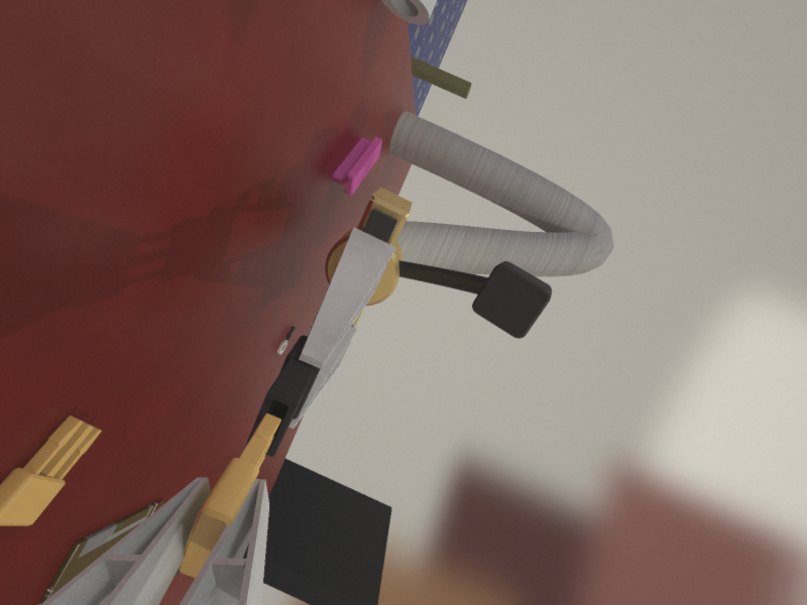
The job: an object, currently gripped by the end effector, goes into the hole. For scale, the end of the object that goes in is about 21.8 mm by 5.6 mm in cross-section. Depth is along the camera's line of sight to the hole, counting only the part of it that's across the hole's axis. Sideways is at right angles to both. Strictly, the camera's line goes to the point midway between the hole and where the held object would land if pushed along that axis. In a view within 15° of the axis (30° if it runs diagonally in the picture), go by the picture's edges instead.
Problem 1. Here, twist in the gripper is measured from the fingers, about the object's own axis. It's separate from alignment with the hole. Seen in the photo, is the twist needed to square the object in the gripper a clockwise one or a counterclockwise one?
It's a counterclockwise twist.
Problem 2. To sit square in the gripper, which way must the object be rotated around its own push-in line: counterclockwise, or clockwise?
It must be rotated counterclockwise, by 26 degrees.
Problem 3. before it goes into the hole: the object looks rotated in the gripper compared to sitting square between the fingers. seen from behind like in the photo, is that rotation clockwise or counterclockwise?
clockwise
